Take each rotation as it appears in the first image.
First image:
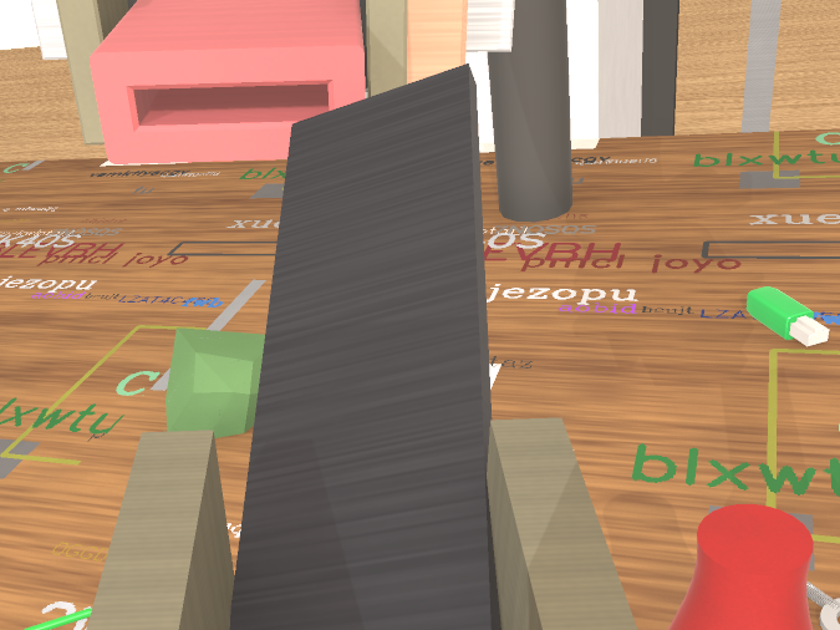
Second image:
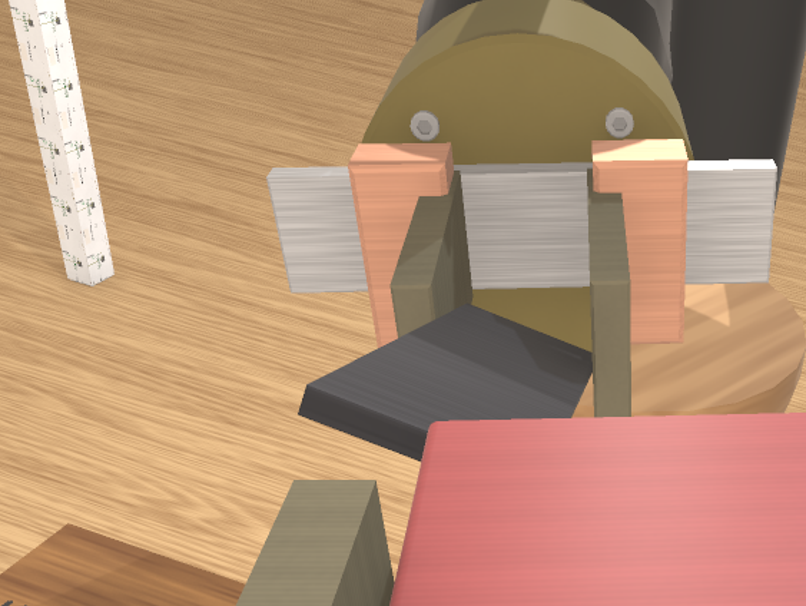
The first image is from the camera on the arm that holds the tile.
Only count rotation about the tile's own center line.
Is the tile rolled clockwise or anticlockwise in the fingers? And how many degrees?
anticlockwise, 22 degrees

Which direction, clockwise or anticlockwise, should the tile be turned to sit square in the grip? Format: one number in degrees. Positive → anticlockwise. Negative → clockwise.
-22
